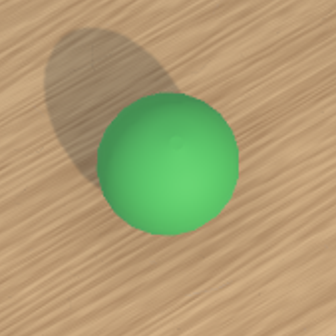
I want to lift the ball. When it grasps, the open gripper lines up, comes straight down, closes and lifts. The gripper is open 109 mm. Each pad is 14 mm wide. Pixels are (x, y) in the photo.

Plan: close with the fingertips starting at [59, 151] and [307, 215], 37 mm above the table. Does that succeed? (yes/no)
yes
